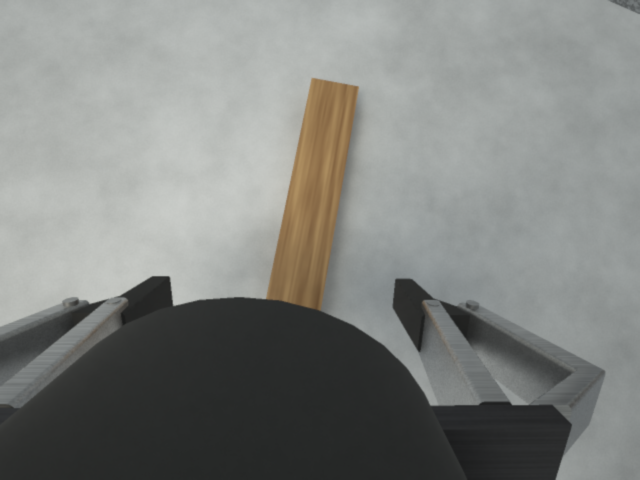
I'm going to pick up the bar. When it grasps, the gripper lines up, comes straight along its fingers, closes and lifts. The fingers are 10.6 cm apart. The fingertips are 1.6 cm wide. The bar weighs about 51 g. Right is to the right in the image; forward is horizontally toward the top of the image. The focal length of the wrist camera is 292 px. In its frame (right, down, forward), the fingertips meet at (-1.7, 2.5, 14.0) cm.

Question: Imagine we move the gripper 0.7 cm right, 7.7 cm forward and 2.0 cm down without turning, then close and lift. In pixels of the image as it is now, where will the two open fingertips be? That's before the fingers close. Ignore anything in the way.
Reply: (210, 158) and (389, 163)

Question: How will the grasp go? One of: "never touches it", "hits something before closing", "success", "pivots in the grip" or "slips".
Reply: never touches it

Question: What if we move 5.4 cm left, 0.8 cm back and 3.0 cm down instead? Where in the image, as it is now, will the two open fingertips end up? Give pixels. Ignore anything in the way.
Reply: (96, 306) and (286, 308)

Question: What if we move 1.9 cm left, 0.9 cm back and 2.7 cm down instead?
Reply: (157, 307) and (348, 309)

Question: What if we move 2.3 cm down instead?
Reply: (191, 291) and (381, 293)
